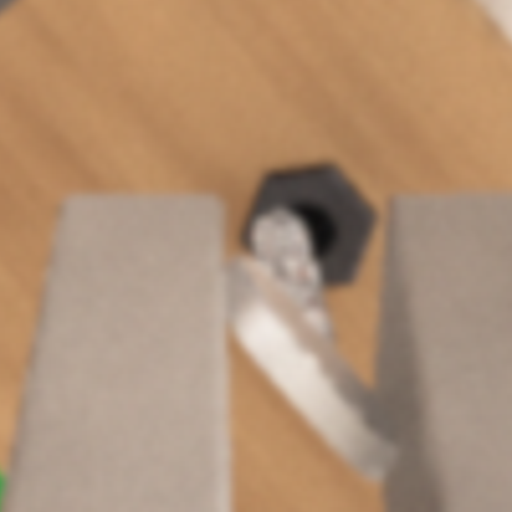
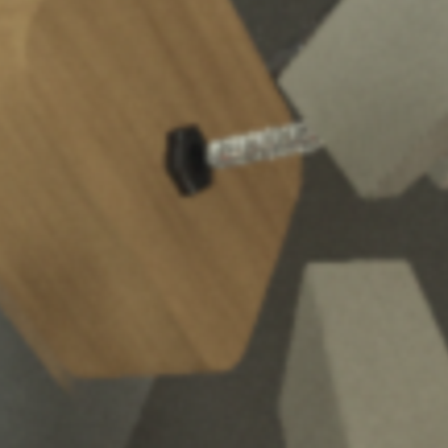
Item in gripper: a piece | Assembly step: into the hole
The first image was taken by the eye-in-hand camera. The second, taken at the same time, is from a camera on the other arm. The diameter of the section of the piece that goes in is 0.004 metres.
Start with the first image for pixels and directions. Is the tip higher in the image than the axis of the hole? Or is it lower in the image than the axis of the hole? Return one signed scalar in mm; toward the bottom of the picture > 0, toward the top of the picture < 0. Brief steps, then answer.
Tip at x=278, y=237, hole at x=307, y=231
Gap along the axis ≈ 1.9 mm
Pushed straight in, it lands at x=281, y=232
Its miss has a component of 1.7 px toward the bottom of the picture
Scale that way ≈ 12.5 px/mm
Offset = 1.7 / 12.5 = 0.1 mm
=> 0.1
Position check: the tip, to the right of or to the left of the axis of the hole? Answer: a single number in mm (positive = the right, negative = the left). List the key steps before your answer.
Tip at x=278, y=237, hole at x=307, y=231
Gap along the axis ≈ 1.9 mm
Pushed straight in, it lands at x=281, y=232
Its miss has a component of 25.3 px to the left
Scale that way ≈ 12.78 px/mm
Offset = 25.3 / 12.78 = 2.0 mm
=> -2.0
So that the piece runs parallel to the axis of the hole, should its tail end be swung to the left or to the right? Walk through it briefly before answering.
Tip at x=278, y=237
30 mm back along its center line: x=304, y=349
If it were straight, that would be at x=220, y=340
The difference has a component of 83.6 px to the right
At about 16.62 px/mm, that's 83.6 / 16.62 = 5.0 mm
Its tail end leans asin(5.0 / 30) = 10° that way, so its tip points to the left
=> Left
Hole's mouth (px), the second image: x=197, y=158
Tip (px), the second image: x=215, y=155
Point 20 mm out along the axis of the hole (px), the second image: x=324, y=135
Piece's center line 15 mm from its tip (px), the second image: x=300, y=137
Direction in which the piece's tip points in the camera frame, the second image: [-0.62, 0.16, 0.77]
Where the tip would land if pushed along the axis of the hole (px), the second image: x=204, y=157
